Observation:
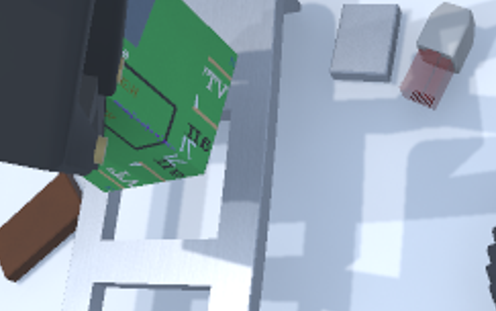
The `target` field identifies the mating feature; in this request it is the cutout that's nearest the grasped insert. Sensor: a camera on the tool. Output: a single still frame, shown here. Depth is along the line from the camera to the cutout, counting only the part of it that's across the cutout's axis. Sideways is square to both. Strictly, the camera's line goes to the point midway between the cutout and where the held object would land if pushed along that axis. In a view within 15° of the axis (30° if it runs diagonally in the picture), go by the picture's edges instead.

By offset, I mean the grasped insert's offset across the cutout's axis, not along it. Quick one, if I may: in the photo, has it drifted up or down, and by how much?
Up, 12.5 mm

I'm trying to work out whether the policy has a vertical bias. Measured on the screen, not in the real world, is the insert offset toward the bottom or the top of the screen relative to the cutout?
Top

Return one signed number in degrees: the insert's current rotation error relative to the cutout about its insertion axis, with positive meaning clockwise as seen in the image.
2

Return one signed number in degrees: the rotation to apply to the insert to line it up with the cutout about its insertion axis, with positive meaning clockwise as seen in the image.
-2

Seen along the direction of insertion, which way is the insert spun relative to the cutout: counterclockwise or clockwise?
It's spun clockwise.

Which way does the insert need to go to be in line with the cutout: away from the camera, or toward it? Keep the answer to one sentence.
It needs to go away from the camera.

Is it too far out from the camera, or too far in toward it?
Too far in toward the camera, 6.0 mm.

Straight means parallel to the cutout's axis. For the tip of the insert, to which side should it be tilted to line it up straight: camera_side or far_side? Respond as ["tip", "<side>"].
["tip", "far_side"]

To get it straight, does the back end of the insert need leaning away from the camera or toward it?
Toward the camera
